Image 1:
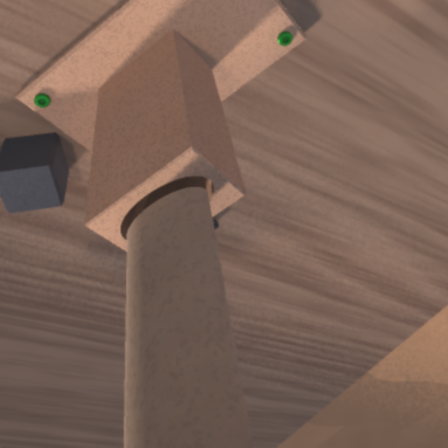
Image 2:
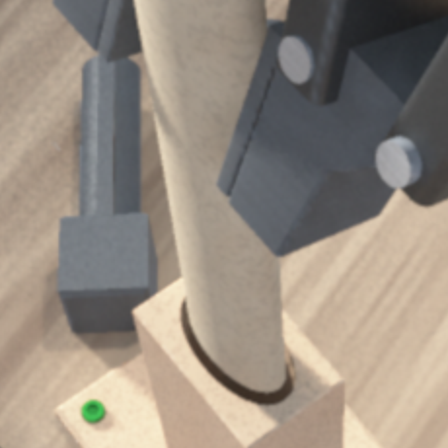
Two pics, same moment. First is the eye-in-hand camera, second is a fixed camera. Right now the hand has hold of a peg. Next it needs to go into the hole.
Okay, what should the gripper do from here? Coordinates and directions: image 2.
It's lined up and straight, so slide it straight in.
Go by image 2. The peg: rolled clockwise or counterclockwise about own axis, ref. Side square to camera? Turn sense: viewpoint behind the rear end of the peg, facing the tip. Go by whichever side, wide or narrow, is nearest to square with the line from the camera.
Counterclockwise
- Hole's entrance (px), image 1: [166, 210]
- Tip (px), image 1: [167, 216]
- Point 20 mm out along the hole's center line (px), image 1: [173, 290]
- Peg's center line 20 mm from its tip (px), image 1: [173, 298]
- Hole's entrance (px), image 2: [237, 344]
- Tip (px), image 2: [236, 339]
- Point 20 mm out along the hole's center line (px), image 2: [229, 281]
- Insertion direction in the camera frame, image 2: [-0.01, 0.41, 0.91]
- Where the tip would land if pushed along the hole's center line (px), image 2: [237, 344]
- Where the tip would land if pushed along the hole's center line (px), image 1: [166, 210]
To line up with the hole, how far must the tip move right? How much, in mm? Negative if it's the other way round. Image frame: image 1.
0.0
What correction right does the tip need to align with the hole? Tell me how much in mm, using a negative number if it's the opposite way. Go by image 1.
0.0
